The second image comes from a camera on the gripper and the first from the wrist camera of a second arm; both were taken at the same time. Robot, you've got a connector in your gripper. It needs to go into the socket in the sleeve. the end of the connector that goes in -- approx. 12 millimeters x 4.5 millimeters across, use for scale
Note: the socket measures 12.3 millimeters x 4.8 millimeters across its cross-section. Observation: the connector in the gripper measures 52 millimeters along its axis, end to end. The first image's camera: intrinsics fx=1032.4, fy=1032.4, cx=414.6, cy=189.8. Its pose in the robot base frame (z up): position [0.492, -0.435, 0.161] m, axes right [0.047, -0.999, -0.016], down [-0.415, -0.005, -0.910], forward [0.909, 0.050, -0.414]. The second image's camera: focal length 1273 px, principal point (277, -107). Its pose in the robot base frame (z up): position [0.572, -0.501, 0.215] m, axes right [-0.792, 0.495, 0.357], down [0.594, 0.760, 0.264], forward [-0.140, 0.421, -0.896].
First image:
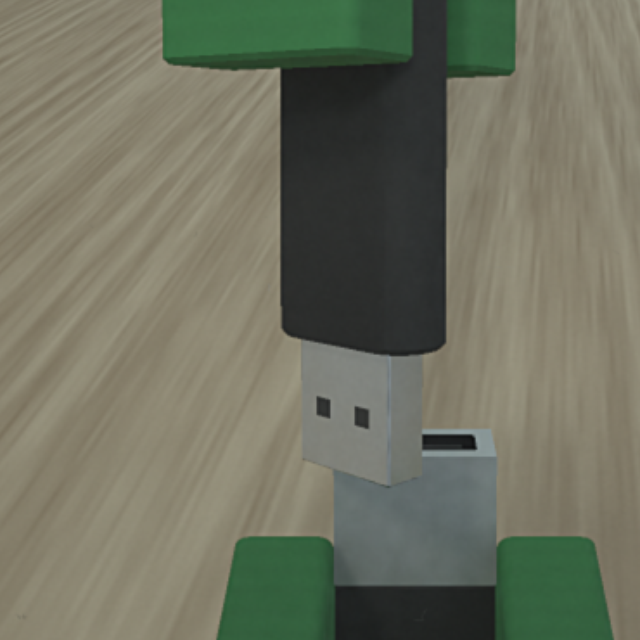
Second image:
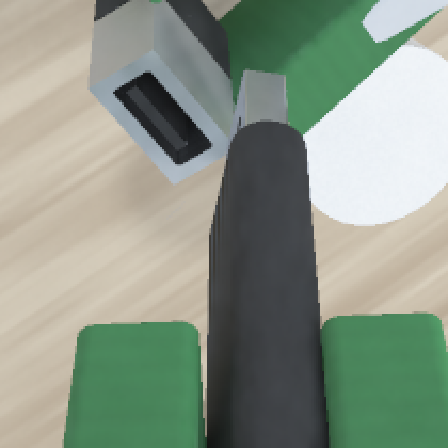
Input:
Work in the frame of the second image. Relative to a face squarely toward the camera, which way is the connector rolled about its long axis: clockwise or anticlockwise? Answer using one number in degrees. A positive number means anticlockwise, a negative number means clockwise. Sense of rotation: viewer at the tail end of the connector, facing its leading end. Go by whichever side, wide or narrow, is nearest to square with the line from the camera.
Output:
-12
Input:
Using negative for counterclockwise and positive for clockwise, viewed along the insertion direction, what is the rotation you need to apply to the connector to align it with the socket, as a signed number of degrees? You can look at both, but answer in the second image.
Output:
-44°
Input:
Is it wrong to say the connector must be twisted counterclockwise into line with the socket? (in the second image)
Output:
No
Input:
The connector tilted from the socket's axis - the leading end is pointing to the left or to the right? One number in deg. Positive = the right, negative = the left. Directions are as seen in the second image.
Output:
3
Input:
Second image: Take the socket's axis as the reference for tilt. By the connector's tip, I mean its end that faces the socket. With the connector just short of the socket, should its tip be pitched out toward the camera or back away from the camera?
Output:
Back away from the camera
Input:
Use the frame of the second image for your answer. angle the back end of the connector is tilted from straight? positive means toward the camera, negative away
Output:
-2°
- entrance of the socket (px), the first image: (415, 442)
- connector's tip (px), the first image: (360, 468)
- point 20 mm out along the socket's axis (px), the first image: (415, 246)
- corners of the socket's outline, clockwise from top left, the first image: (355, 434), (474, 434), (477, 450), (352, 450)
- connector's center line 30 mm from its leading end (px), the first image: (360, 145)
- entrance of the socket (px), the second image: (163, 119)
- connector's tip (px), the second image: (254, 115)
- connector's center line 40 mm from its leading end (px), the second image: (263, 426)
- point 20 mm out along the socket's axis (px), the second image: (164, 247)
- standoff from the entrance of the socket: 0.4 mm
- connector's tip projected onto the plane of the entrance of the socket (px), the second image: (254, 113)
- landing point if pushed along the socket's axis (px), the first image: (360, 472)
